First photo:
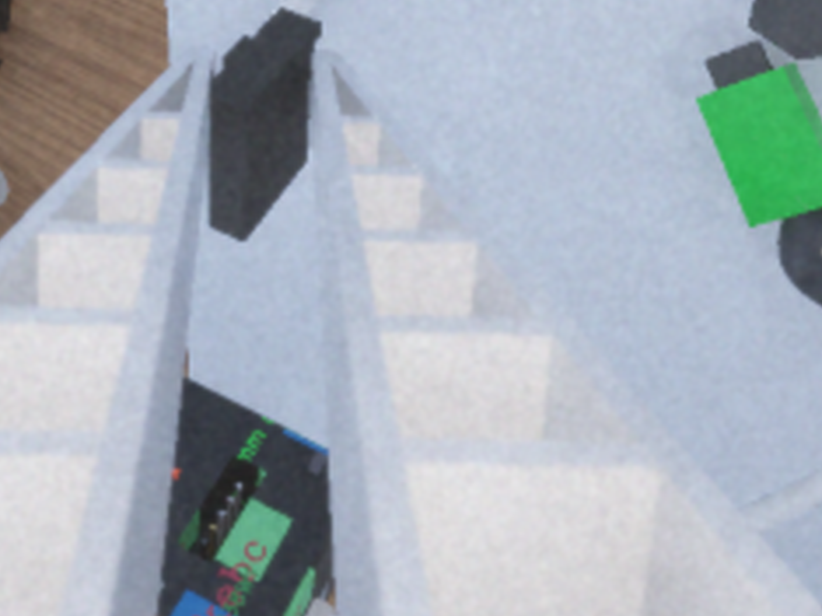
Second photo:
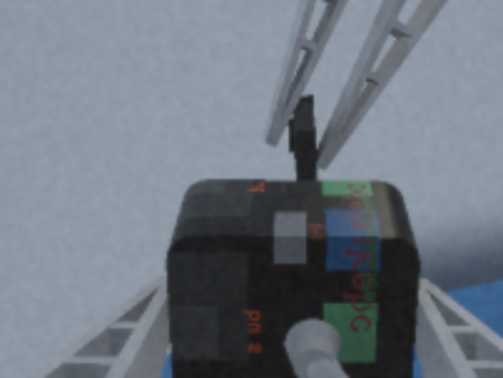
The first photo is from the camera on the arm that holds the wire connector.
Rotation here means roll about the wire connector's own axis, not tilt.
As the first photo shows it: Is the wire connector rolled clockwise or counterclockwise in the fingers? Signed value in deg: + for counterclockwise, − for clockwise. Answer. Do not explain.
-29.4
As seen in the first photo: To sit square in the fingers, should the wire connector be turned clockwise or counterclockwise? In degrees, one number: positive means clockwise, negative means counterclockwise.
-29.4
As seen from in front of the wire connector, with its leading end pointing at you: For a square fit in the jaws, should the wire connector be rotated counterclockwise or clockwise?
Clockwise
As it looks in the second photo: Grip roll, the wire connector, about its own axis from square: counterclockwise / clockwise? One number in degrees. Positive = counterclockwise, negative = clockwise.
29.4
